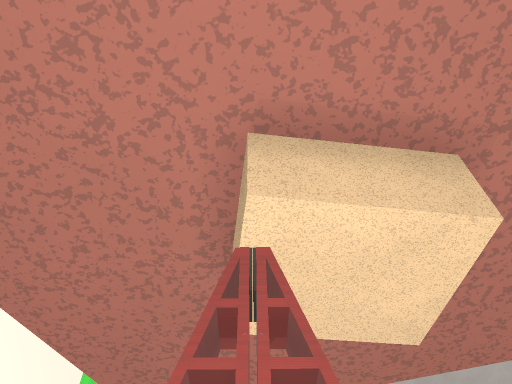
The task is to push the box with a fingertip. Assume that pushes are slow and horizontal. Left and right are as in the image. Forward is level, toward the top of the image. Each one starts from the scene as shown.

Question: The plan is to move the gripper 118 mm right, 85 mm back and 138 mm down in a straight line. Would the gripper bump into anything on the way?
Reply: Yes.

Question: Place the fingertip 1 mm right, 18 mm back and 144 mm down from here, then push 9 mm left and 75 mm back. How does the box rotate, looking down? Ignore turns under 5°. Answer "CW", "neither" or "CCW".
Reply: CCW

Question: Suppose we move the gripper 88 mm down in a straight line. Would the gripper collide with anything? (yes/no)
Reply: no
